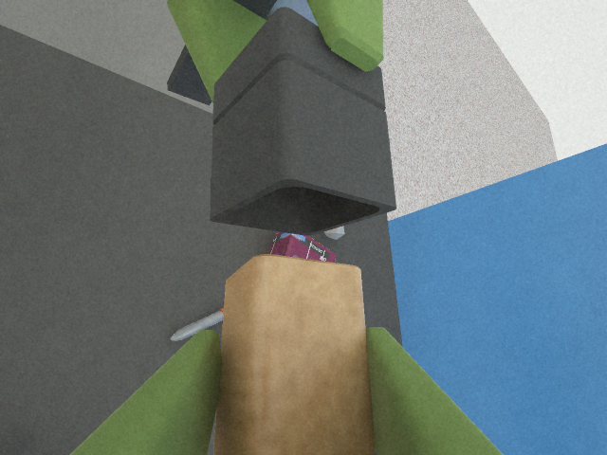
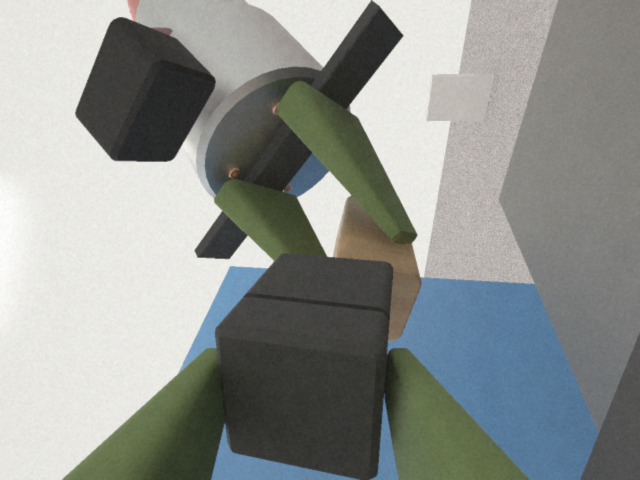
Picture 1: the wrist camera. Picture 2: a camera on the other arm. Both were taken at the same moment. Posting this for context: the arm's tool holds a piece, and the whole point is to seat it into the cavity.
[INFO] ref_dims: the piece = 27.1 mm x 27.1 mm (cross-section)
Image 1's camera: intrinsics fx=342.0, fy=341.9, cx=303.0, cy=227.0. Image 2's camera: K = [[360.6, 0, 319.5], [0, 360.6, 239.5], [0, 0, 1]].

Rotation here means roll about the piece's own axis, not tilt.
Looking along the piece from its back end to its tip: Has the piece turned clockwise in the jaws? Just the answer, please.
Yes

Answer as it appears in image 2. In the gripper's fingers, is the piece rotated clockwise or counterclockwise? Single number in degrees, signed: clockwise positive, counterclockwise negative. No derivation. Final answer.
-27
